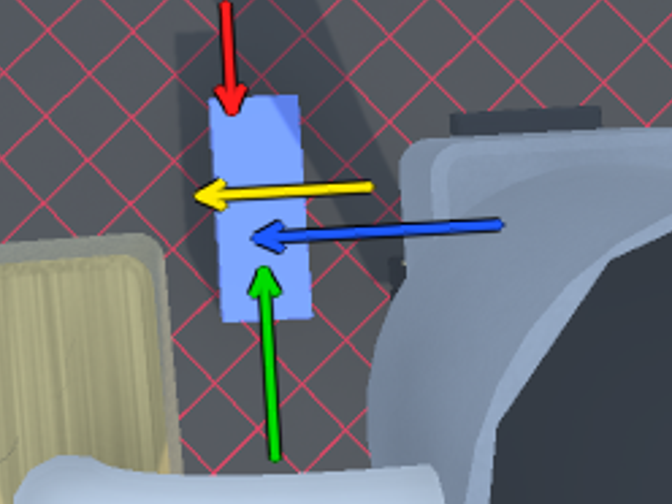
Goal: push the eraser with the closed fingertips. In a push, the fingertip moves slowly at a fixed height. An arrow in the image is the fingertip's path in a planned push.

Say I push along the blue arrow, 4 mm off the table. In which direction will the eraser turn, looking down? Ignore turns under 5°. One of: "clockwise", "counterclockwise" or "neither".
clockwise
